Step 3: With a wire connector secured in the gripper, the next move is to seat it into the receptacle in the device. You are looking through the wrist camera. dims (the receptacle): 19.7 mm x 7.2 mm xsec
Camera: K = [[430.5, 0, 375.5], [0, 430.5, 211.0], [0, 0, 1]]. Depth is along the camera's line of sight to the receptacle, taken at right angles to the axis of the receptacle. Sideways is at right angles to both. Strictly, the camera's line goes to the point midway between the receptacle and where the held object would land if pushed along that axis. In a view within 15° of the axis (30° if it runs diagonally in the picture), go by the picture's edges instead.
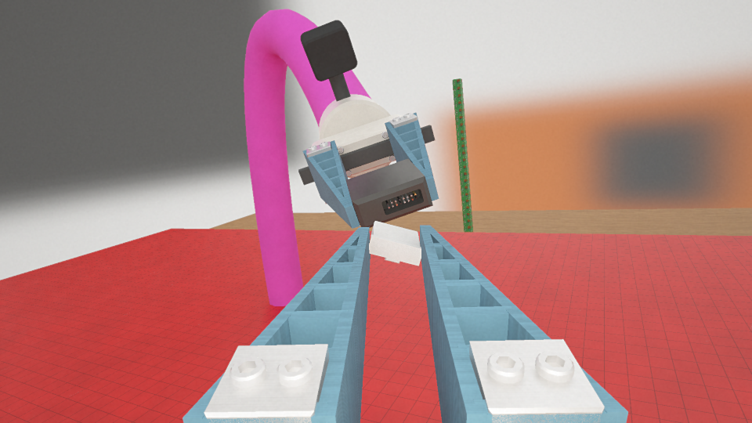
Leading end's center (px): (394, 233)
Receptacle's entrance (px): (402, 202)
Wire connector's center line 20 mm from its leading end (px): (395, 250)
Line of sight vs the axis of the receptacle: 21.9°
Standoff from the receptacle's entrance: 25 mm
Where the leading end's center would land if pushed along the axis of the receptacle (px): (385, 213)
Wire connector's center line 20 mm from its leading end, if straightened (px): (404, 253)

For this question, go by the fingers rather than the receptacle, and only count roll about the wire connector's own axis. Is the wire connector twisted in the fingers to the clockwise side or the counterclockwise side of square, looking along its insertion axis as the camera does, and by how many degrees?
the clockwise side, 17.1 degrees

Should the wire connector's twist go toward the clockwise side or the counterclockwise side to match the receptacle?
counterclockwise

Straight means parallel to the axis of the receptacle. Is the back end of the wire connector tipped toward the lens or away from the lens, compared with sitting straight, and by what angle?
Toward the lens, 7.7°

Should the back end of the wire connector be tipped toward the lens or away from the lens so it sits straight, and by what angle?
Away from the lens, 7.7°

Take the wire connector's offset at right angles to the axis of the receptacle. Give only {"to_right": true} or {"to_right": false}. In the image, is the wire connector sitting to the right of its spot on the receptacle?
{"to_right": false}

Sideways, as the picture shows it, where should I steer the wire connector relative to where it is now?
Further right
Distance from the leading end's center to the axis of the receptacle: 10 mm
